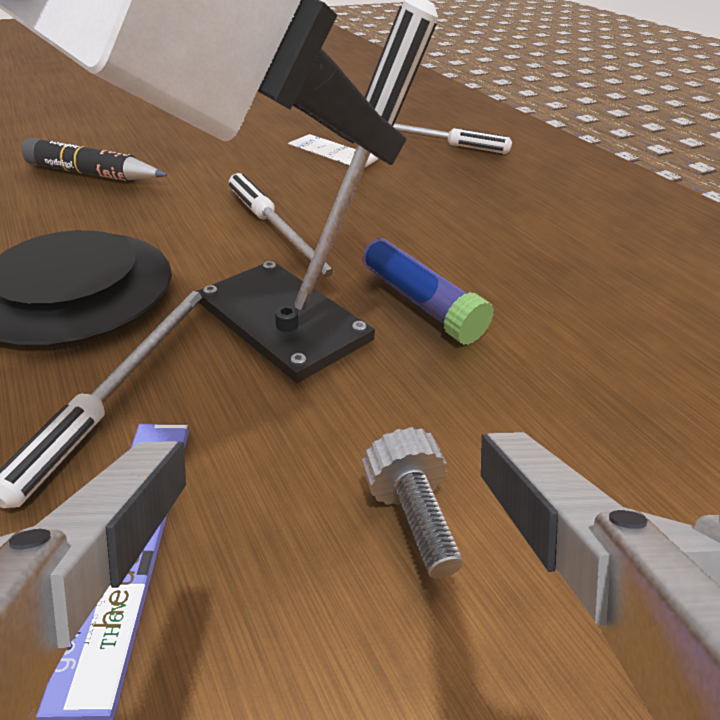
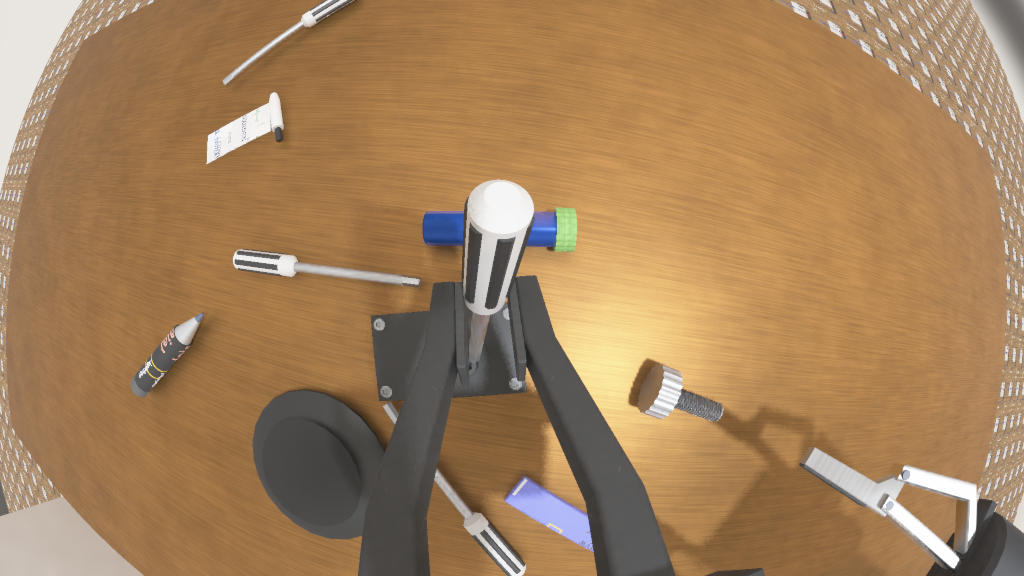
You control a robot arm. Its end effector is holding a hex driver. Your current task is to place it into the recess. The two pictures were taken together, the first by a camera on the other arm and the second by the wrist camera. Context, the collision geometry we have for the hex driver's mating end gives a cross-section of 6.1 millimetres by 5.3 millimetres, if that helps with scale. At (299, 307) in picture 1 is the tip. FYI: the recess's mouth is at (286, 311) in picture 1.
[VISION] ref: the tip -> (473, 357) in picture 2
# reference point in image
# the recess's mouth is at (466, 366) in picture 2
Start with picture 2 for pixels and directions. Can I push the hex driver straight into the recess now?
No. Swing the hex driver's back end 8° to the left and 19° toward the bottom of the picture, pivoting on its tip. Shift the hex driver 4 mm to the left and 5 mm toward the bottom of the picture. Then push it straight in.

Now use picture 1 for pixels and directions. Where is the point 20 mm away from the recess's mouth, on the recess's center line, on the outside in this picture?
(284, 275)

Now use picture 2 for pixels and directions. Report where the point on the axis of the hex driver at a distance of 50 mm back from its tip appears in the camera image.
(478, 329)

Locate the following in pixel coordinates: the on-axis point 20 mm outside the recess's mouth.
(460, 371)

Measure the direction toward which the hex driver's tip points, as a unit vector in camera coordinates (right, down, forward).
[-0.14, 0.40, 0.90]

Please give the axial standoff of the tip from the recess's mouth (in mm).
3 mm

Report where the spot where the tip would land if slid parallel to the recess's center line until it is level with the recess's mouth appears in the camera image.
(474, 357)

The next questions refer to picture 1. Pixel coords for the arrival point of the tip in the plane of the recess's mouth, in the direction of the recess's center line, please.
(299, 312)

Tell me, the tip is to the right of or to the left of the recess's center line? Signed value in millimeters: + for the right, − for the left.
6

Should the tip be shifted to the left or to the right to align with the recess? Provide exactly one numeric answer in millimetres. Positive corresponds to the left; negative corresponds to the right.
6
